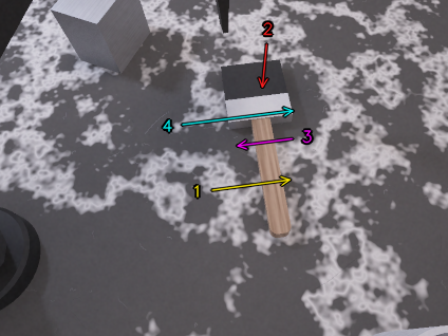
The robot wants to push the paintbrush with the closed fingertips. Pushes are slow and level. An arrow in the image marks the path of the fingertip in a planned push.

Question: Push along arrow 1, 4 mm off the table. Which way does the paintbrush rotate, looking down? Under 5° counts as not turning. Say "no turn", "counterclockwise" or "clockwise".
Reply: counterclockwise
